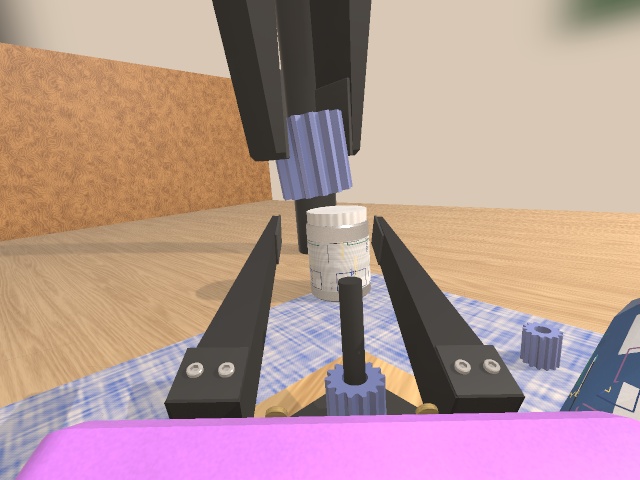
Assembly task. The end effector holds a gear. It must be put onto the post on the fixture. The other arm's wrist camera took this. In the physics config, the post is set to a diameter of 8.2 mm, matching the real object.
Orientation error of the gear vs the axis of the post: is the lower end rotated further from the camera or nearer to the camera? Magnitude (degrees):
Further, 2 degrees

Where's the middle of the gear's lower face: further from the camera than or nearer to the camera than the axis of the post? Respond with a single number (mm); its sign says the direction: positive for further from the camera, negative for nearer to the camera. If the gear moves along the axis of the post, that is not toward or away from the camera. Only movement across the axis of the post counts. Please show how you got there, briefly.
Lower end at [317, 192], post at [349, 280]
Gap along the axis ≈ 30.8 mm
Pushed straight on, it lands at [324, 282]
Its miss has a component of 1.0 px nearer to the camera
Scale that way ≈ 1.0 px/mm
Offset = 1.0 / 1.0 = 1.0 mm
Answer: -1.0

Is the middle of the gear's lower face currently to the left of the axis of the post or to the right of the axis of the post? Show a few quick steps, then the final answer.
Lower end at [317, 192], post at [349, 280]
Gap along the axis ≈ 30.8 mm
Pushed straight on, it lands at [324, 282]
Its miss has a component of 25.7 px to the left
Scale that way ≈ 2.91 px/mm
Offset = 25.7 / 2.91 = 8.8 mm
Answer: Left

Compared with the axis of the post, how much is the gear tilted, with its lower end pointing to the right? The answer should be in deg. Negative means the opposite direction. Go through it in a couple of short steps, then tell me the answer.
Lower end at [317, 192]
20 mm back along its center line: [306, 127]
If it were straight, that would be at [313, 127]
The difference has a component of 7.2 px to the left
At about 3.26 px/mm, that's 7.2 / 3.26 = 2.2 mm
Its upper end leans asin(2.2 / 20) = 6° that way, so its lower end points to the right
Answer: 6

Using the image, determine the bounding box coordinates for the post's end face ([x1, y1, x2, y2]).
[338, 276, 361, 284]

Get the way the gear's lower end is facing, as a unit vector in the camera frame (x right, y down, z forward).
[0.18, 0.95, 0.27]
